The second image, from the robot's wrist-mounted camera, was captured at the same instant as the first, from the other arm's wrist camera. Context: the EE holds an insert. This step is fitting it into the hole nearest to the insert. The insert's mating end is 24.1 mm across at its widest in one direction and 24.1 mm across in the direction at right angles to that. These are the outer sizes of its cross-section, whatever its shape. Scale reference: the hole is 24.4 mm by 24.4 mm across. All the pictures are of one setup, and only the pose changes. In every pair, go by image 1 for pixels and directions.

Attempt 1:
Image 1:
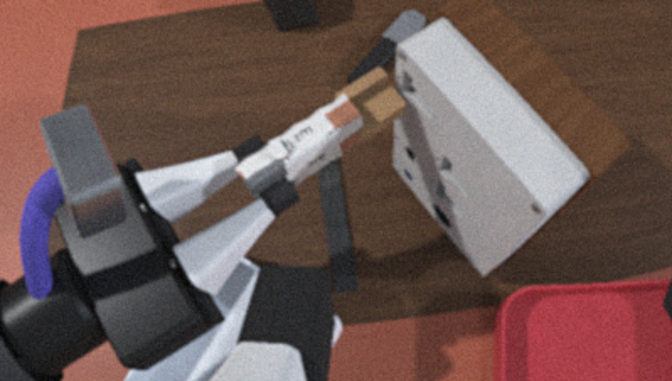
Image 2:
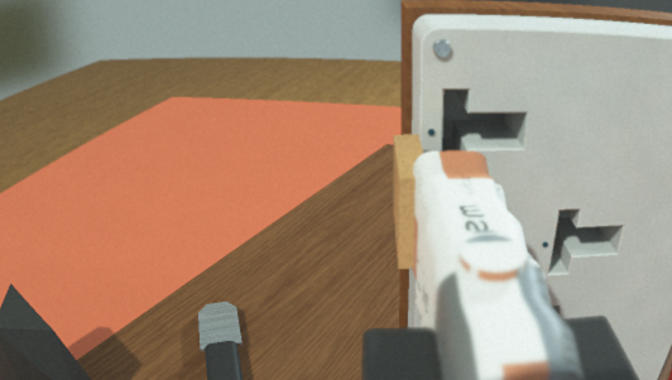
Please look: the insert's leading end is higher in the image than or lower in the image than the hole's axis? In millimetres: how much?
Higher, 9 mm

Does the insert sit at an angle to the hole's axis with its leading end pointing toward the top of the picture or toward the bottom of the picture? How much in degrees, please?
0°

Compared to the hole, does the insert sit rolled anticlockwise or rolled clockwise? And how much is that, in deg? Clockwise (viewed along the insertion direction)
0°

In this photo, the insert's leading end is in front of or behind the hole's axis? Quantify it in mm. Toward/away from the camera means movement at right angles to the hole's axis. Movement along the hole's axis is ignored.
Behind, 15 mm

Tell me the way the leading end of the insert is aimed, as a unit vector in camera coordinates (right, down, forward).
[0.80, -0.53, 0.28]

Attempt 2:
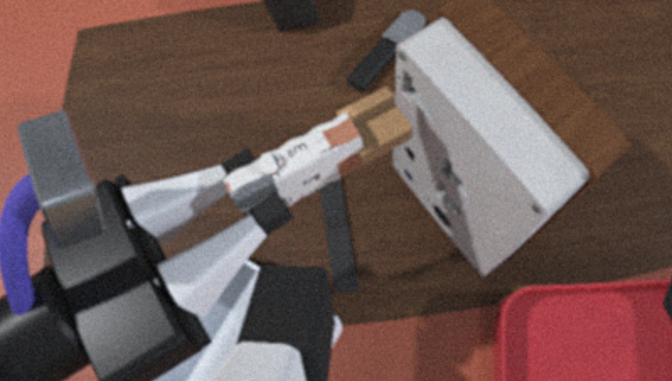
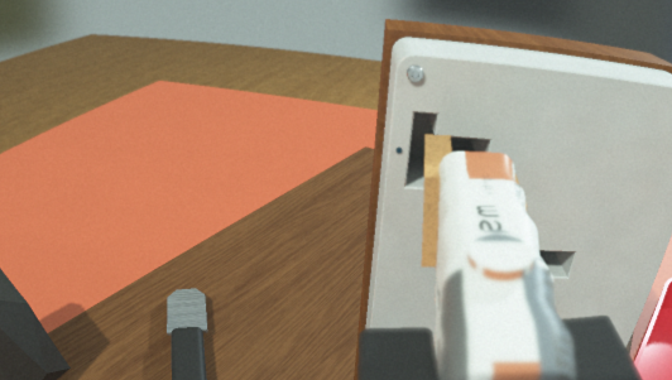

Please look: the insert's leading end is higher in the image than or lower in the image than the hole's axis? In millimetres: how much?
Lower, 3 mm

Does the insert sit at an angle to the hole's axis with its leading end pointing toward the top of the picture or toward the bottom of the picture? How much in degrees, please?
Down, 6°

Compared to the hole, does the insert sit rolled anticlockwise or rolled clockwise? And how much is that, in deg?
Anticlockwise, 5°

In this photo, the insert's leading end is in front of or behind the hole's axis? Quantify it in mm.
In front, 1 mm

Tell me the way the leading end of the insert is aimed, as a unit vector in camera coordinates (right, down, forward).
[0.86, -0.45, 0.24]

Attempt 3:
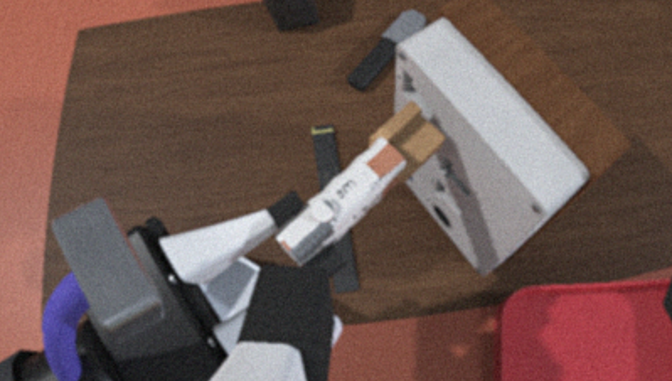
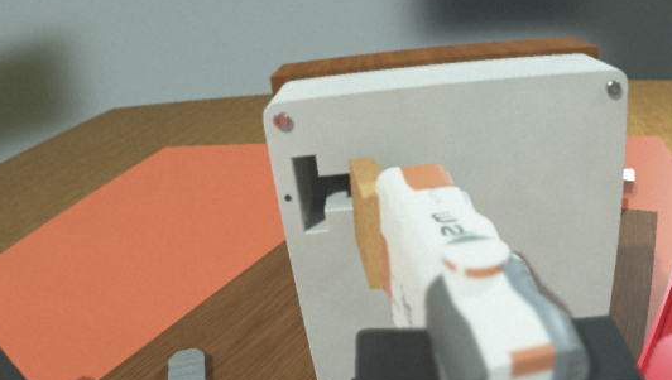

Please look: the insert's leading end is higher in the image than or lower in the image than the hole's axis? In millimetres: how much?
Lower, 15 mm

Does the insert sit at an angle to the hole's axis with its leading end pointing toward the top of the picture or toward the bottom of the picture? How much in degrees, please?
Up, 8°

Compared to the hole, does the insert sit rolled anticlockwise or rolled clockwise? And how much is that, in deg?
Clockwise, 3°

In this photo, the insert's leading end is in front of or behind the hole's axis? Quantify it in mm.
In front, 6 mm

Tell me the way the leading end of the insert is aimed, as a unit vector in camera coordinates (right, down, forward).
[0.70, -0.63, 0.34]

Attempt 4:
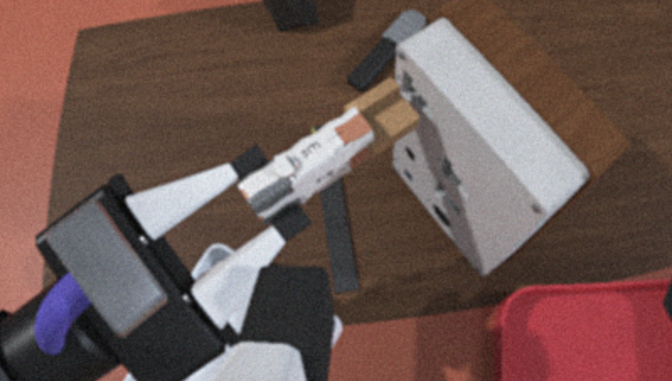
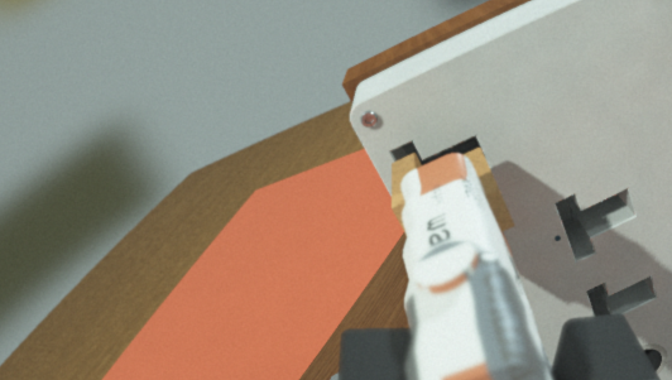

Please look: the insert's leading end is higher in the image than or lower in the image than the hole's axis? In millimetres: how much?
0 mm

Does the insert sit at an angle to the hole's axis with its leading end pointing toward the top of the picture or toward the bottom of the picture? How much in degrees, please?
0°

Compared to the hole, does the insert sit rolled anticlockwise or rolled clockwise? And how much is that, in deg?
0°

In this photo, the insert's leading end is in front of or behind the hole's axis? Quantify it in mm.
0 mm

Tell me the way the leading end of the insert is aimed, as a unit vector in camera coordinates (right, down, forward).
[0.80, -0.52, 0.28]
